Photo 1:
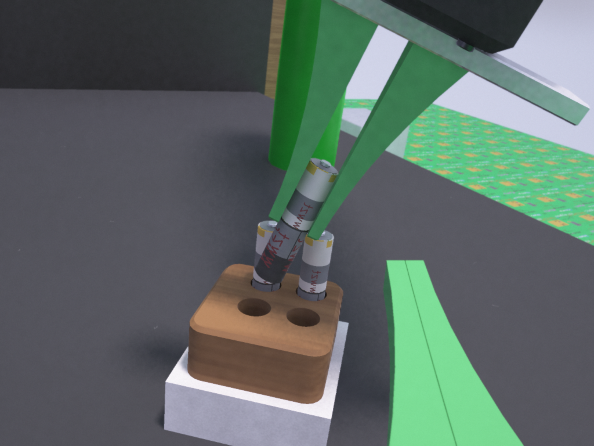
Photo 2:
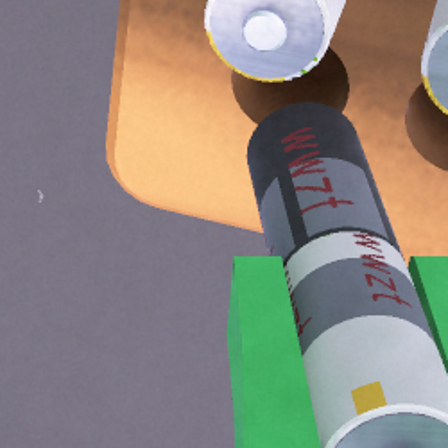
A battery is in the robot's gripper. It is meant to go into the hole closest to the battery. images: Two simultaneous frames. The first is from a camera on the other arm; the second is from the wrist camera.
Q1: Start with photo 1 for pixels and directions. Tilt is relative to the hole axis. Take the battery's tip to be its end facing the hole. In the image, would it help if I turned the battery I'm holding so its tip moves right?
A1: Yes

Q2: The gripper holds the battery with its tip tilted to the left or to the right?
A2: The tip is tilted to the left.

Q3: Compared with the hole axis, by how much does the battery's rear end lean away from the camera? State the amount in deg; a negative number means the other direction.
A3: -1

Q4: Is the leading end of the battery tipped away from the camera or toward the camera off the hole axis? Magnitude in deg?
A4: 1° away
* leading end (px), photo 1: (268, 274)
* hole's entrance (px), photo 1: (254, 307)
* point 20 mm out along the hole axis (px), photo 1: (259, 257)
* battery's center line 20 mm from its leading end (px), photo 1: (292, 227)
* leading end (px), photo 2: (302, 150)
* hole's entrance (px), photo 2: (289, 84)
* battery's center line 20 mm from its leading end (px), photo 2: (338, 269)
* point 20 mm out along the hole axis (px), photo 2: (248, 181)
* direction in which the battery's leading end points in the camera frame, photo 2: [0.00, -0.49, 0.87]
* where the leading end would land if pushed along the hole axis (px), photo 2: (326, 85)
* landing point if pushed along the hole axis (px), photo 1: (264, 308)

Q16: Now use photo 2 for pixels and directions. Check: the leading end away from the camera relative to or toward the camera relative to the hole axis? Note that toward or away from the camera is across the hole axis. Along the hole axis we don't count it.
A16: toward

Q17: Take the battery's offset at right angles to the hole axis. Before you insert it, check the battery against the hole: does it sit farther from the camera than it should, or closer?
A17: Closer

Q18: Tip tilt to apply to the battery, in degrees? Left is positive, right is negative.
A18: -18°
